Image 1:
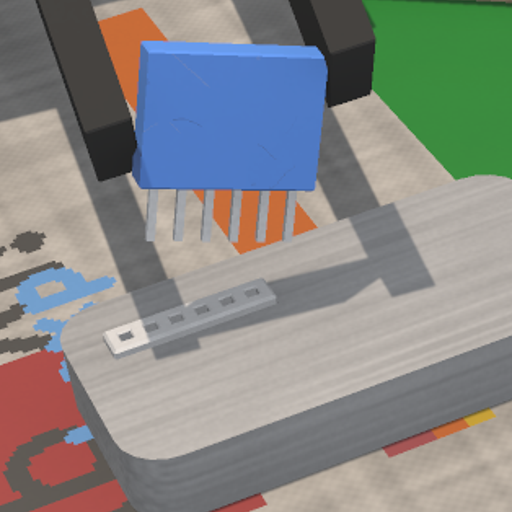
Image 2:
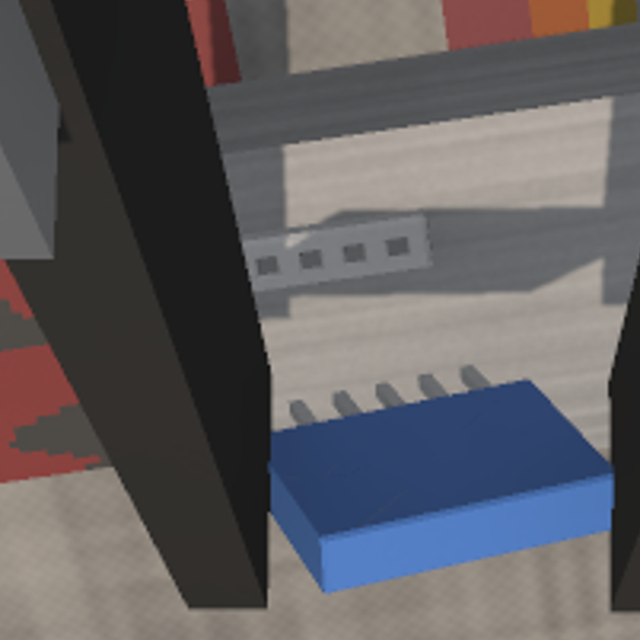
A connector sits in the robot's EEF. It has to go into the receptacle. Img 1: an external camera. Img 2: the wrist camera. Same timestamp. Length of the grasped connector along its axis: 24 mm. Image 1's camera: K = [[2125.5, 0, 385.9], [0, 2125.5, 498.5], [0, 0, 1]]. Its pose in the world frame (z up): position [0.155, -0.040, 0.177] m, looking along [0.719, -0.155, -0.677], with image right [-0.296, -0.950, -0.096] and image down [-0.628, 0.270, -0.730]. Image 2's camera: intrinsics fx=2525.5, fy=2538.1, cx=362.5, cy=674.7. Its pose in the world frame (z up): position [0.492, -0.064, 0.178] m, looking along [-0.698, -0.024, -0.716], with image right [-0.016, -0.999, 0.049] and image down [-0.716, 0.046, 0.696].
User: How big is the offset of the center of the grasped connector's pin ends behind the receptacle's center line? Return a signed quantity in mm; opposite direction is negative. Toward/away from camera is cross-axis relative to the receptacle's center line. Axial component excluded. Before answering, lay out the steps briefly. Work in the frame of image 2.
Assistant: Image 2: leading end at (360, 393), receptacle at (289, 264)
Image 1: leading end at (219, 240), receptacle at (189, 313)
Let g be the gap along the axis, d the offset away from image 2's camera, and s the offset to the right in image 2
s ≈ 4.9 mm
In image 2 it looks 10.0 mm out along the axis: 0.57 g + 0.82 d - 0.02 s = 10.0
In image 1 it looks 8.1 mm out along the axis: 0.8 g - 0.59 d + 0.08 s = 8.1
Solving: g = 12.4 mm, d = 3.7 mm
Answer: 3.7
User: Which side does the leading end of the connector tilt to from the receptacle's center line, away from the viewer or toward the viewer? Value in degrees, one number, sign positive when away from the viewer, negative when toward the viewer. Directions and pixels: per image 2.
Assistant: 12
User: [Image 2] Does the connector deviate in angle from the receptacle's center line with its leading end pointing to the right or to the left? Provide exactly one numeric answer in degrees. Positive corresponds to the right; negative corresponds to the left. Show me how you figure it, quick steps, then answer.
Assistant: Leading end at (360, 393)
20 mm back along its center line: (452, 507)
If it were straight, that would be at (374, 566)
The difference has a component of 80.8 px to the right
At about 14.06 px/mm, that's 80.8 / 14.06 = 5.7 mm
Its tail end leans asin(5.7 / 20) = 17° that way, so its leading end points to the left
Answer: -17
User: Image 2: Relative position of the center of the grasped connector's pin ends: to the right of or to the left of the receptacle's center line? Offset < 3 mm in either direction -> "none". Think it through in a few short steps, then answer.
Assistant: Leading end at (360, 393), receptacle at (289, 264)
Gap along the axis ≈ 12.4 mm
Pushed straight in, it lands at (353, 298)
Its miss has a component of 61.4 px to the right
Scale that way ≈ 12.48 px/mm
Offset = 61.4 / 12.48 = 4.9 mm
Answer: right
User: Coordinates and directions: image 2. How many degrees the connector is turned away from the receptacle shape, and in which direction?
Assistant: 7° clockwise
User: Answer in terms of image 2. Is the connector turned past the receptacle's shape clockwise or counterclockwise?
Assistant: clockwise
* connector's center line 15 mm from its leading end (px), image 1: (229, 123)
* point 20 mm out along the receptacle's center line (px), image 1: (163, 184)
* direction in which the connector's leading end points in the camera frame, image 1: [-0.12, 0.89, 0.44]
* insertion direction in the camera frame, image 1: [0.10, 0.73, 0.68]
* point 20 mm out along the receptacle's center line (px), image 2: (297, 422)
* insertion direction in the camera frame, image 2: [-0.05, -0.70, 0.72]
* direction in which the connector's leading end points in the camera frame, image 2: [-0.32, -0.49, 0.81]
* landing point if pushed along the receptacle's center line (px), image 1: (233, 318)
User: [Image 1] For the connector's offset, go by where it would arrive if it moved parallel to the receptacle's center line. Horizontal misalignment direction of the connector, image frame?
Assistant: right
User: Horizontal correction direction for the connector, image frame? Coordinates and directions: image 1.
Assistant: left
